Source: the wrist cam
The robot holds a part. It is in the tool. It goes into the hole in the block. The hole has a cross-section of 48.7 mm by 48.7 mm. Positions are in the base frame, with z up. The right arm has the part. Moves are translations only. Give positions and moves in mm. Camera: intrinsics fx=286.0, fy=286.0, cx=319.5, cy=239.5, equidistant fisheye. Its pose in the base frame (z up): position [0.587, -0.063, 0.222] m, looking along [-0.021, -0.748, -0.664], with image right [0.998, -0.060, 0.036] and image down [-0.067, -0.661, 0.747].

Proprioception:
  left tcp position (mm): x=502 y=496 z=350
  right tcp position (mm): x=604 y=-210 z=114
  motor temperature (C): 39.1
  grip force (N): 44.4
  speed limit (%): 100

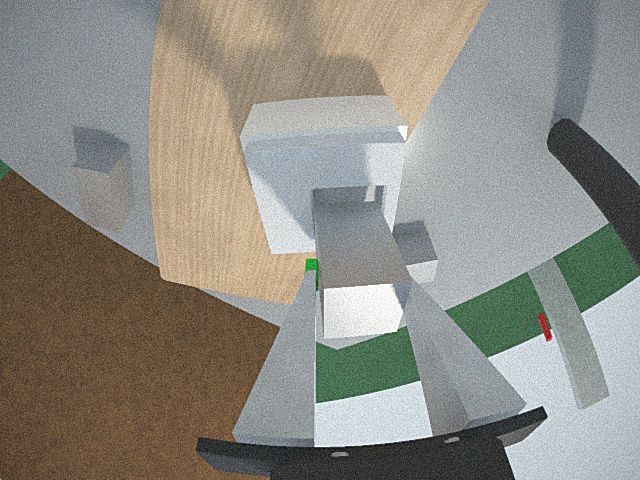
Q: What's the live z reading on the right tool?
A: 114
